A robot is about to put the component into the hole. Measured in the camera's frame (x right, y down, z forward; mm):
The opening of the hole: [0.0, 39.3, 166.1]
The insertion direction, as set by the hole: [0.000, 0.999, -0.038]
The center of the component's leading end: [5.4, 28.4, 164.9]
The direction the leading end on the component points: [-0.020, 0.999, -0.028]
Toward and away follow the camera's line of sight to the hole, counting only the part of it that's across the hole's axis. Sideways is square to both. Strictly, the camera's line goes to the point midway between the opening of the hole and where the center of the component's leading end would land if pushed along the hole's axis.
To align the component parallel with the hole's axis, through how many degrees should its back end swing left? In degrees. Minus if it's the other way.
1
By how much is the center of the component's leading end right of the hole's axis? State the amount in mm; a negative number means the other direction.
5
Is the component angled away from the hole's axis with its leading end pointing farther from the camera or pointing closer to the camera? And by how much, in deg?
farther, 1°
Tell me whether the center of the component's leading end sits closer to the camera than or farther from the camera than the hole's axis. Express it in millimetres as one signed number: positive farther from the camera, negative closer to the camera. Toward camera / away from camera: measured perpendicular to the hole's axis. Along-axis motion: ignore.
-1
